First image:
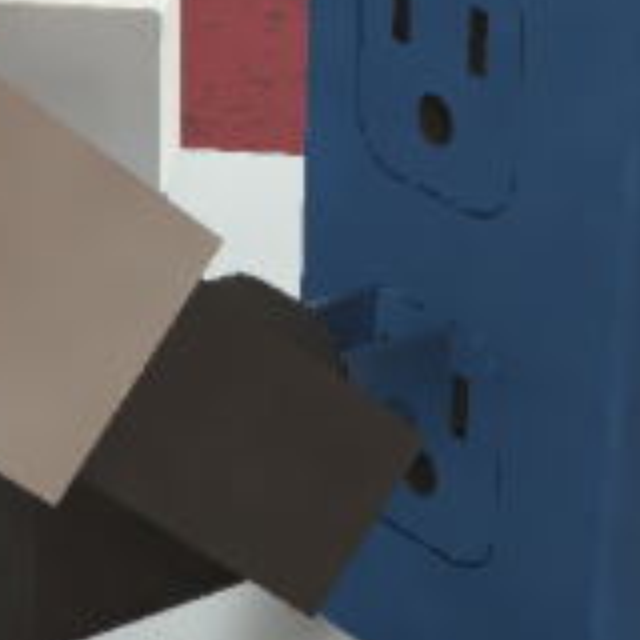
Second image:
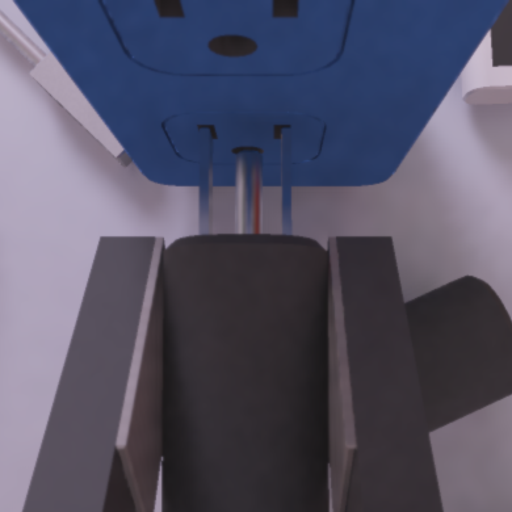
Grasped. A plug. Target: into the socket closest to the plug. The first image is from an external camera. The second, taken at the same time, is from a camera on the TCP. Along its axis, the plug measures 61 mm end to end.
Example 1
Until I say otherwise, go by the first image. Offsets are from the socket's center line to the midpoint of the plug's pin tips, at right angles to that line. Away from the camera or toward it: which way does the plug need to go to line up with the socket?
away
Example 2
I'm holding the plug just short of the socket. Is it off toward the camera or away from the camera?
It's off toward the camera.
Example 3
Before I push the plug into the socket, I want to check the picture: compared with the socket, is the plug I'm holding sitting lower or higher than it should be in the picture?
higher
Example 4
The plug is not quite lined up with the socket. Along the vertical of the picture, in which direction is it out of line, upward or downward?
Upward
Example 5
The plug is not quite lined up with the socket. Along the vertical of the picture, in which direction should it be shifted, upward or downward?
Downward
